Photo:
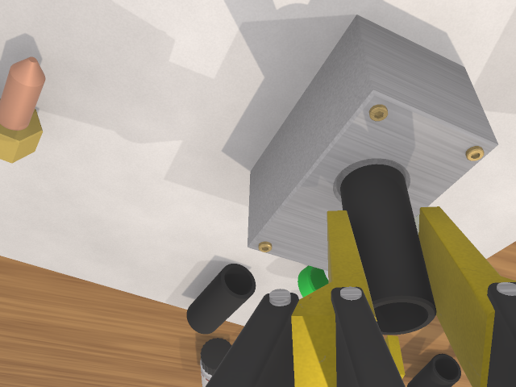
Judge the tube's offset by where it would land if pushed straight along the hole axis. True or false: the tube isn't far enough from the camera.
True
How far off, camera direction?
1 mm too close to the camera.
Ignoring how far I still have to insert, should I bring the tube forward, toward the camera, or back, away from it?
I should bring it back.
